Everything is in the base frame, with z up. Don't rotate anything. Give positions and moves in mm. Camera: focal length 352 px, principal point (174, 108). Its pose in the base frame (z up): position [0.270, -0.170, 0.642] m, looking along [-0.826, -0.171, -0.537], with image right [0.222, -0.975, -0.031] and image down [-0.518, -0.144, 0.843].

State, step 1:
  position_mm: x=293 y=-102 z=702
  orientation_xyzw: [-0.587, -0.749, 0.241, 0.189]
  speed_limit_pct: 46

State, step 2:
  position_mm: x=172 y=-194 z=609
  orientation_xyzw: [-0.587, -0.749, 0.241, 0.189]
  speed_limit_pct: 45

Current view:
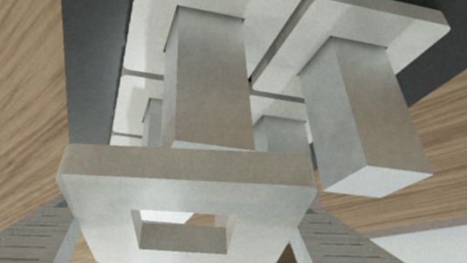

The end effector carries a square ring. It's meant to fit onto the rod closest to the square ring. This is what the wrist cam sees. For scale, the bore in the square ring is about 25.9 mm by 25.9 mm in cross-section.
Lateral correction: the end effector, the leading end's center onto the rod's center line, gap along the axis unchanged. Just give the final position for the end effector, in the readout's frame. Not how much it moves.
x=171 y=-200 z=609

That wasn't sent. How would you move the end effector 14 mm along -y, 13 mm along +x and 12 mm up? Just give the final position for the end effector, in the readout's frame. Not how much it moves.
x=185 y=-208 z=621

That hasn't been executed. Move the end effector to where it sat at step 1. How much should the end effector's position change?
x=121 y=92 z=93
